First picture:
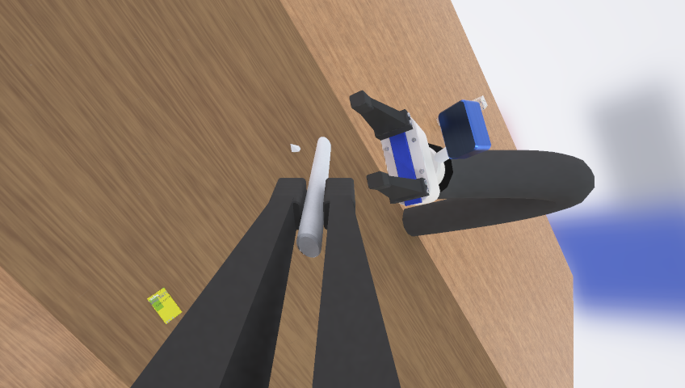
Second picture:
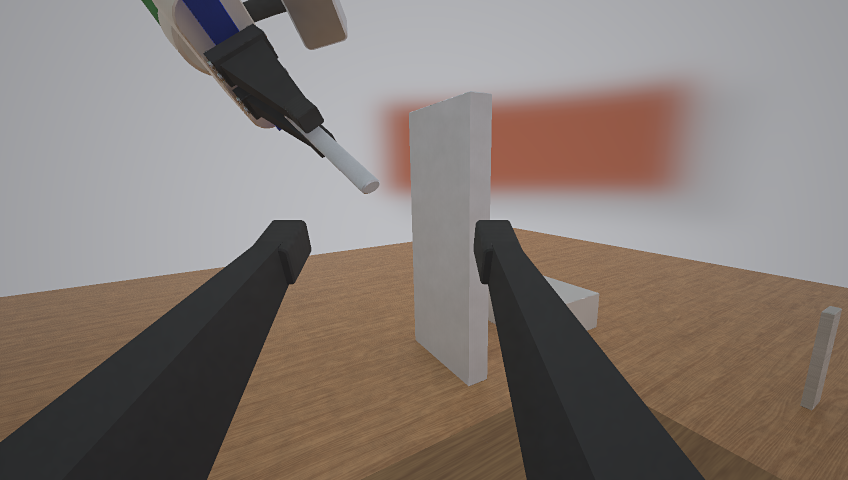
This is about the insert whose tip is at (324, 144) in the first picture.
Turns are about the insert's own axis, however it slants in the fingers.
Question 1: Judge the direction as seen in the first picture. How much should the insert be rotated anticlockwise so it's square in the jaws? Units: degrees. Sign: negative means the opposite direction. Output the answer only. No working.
-17

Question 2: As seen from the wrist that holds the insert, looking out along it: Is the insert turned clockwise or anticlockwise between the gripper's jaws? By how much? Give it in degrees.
17 deg anticlockwise

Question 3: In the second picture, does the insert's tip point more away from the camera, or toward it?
toward

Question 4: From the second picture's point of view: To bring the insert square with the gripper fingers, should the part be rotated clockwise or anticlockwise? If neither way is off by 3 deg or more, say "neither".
anticlockwise
